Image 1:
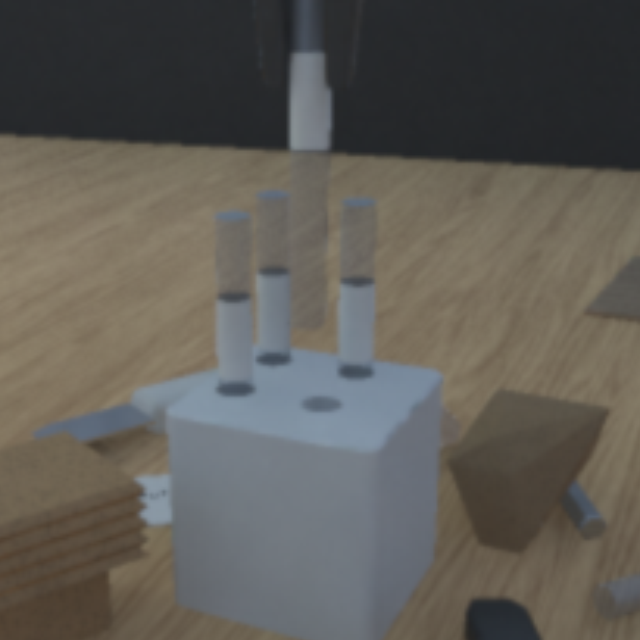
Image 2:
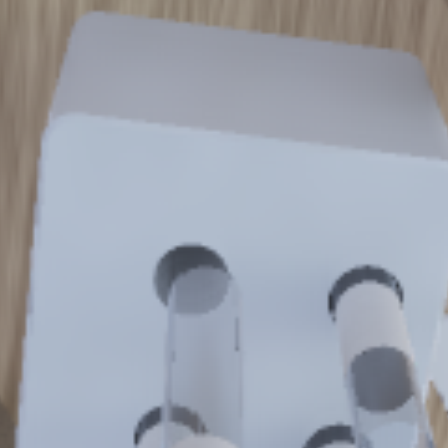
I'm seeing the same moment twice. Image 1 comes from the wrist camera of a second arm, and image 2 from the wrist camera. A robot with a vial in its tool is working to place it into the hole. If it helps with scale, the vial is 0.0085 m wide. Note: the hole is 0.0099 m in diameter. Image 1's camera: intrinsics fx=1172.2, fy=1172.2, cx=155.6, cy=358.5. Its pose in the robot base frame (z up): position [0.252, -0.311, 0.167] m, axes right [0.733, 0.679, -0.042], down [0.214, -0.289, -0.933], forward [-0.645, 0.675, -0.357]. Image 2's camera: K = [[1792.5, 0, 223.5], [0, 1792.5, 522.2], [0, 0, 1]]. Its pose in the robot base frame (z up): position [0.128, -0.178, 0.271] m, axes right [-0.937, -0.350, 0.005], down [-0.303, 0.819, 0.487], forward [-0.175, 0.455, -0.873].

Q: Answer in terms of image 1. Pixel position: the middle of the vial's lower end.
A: (306, 324)
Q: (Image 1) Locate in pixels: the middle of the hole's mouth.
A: (321, 404)
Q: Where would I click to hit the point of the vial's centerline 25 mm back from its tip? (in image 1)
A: (308, 217)
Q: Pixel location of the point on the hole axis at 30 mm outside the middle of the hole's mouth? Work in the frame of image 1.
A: (322, 285)
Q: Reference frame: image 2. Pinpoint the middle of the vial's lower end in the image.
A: (205, 297)
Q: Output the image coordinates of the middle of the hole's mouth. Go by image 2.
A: (191, 280)
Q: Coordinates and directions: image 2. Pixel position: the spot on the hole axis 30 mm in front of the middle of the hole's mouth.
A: (188, 376)
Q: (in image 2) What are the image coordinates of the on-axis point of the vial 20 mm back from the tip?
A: (204, 376)
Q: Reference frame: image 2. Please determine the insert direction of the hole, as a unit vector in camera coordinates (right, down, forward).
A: [-0.01, -0.49, 0.87]
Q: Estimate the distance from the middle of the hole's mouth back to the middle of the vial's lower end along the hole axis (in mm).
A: 22
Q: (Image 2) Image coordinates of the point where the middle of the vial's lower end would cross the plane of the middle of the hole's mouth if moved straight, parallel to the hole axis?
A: (205, 230)
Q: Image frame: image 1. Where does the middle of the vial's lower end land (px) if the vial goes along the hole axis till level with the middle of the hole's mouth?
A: (306, 414)
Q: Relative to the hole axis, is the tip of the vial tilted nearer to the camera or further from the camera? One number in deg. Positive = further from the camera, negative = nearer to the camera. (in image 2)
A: -3
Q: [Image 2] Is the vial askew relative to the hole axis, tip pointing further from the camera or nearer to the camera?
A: nearer
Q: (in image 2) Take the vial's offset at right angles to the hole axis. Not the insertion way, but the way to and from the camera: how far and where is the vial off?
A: 7 mm too close to the camera
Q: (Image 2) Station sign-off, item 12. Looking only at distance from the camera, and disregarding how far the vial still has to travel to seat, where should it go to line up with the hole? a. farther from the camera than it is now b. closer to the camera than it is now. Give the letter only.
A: a
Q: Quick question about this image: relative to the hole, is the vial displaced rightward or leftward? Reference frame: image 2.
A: It's displaced rightward.
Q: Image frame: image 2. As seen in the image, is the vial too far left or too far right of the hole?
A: Too far right
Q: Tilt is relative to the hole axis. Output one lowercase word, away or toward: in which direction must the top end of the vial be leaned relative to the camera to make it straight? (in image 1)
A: toward
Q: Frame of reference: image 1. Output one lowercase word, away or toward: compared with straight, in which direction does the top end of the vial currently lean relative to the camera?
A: away
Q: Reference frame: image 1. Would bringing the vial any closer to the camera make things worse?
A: Yes
